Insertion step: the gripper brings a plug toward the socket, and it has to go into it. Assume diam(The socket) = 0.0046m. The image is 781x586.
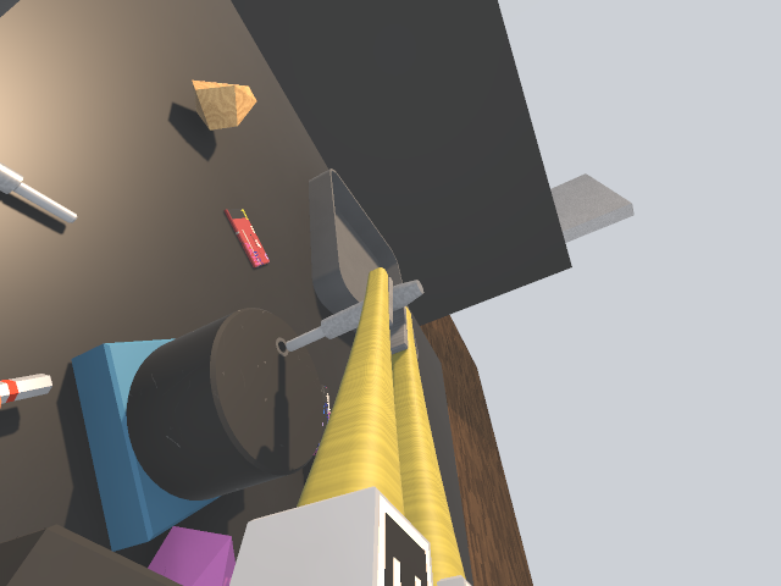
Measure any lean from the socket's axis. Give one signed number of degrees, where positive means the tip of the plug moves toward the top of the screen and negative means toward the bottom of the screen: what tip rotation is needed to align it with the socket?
2

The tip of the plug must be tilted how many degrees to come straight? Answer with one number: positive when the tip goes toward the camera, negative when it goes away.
+5°

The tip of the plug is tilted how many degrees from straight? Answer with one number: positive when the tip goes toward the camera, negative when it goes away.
-5°
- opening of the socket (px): [282, 346]
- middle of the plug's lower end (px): [288, 347]
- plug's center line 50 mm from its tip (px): [406, 293]
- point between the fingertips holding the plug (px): [390, 292]
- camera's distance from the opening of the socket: 14.9 cm
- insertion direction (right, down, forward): [-0.89, 0.37, 0.25]
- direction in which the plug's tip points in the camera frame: [-0.86, 0.40, 0.33]
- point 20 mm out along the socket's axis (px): [327, 328]
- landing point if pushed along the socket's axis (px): [281, 350]
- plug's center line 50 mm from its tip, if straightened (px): [411, 296]
